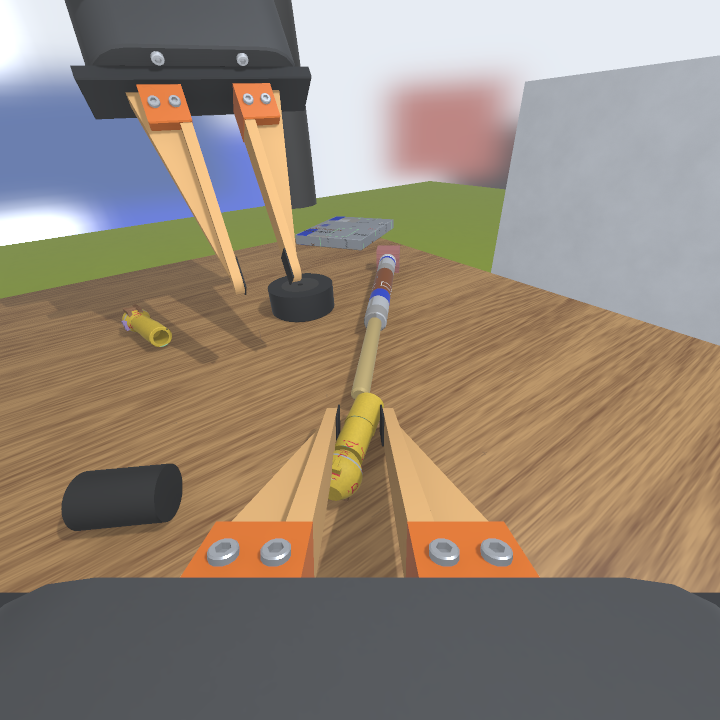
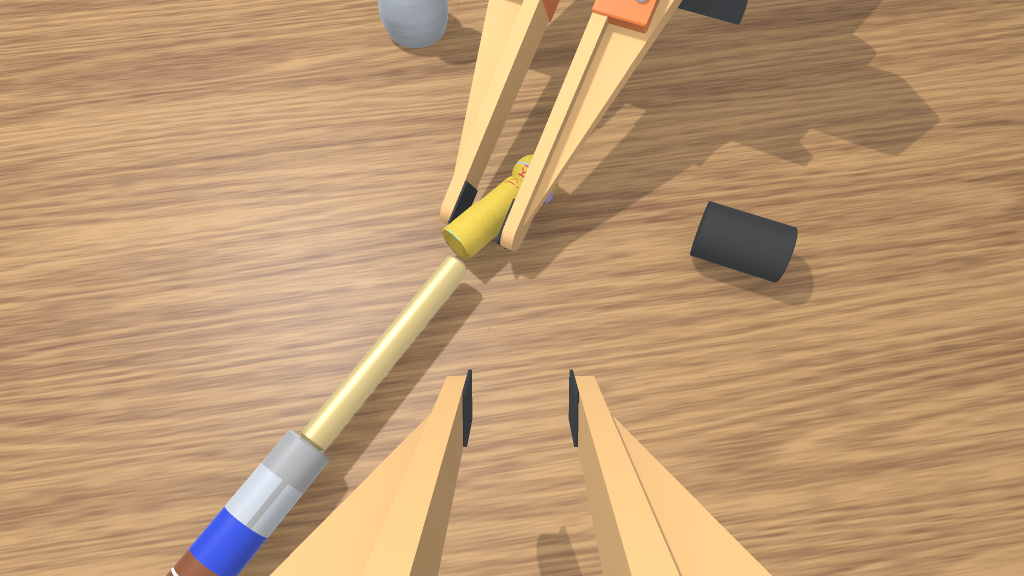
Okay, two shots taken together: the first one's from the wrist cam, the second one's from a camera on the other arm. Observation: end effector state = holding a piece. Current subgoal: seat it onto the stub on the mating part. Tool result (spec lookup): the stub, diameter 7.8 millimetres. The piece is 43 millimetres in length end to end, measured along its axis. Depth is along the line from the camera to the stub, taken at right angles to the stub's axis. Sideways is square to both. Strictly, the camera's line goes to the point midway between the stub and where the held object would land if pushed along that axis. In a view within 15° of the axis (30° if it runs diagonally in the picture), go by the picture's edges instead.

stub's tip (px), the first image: (359, 396)
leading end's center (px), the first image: (369, 403)
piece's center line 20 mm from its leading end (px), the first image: (354, 439)
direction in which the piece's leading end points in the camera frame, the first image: [0.31, -0.55, 0.77]
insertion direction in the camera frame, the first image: [0.13, -0.56, 0.82]
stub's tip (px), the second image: (458, 263)
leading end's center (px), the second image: (455, 245)
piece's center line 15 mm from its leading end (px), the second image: (490, 215)
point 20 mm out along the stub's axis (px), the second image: (497, 216)
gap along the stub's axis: 4.4 mm
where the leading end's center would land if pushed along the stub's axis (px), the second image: (446, 255)
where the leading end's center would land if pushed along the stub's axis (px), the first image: (371, 396)

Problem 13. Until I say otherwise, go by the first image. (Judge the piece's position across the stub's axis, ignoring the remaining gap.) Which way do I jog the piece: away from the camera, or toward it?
away

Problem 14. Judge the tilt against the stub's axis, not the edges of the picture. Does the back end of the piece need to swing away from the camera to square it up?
No

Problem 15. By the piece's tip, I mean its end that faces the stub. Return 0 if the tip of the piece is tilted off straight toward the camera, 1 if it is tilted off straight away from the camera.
0

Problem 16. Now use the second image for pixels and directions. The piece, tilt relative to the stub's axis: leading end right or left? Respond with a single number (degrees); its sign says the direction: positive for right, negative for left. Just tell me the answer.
-10

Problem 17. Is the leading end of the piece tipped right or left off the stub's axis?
left
